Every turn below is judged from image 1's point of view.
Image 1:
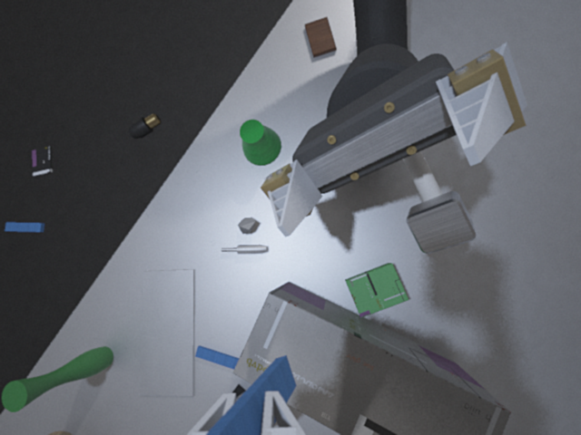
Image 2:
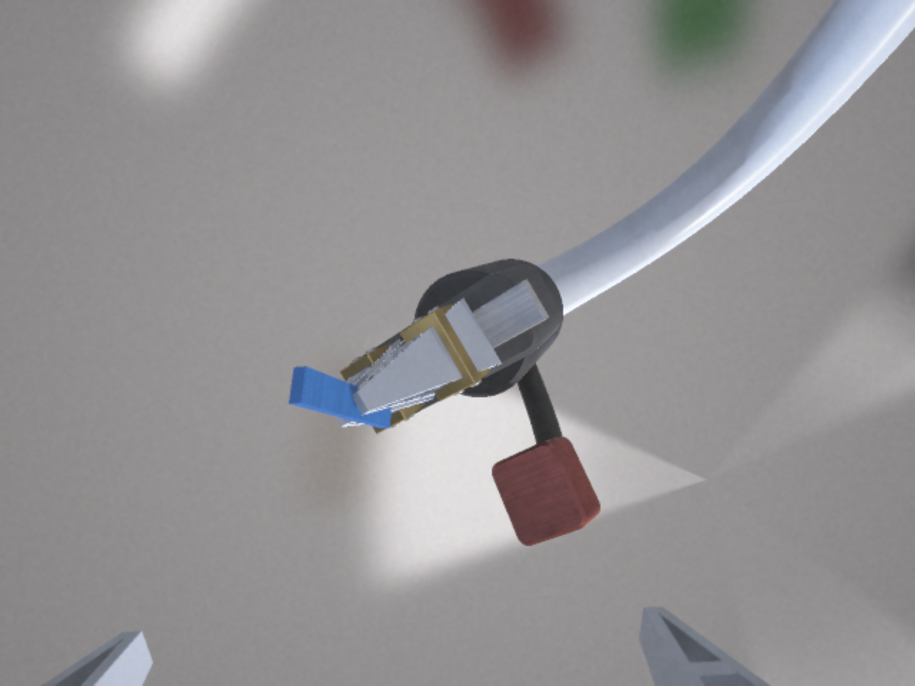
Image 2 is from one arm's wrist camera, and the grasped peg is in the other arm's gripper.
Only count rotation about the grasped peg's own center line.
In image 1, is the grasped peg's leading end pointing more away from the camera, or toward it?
away

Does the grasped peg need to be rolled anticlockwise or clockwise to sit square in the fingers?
clockwise

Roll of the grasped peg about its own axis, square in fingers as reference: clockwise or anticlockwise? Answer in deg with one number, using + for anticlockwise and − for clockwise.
+18
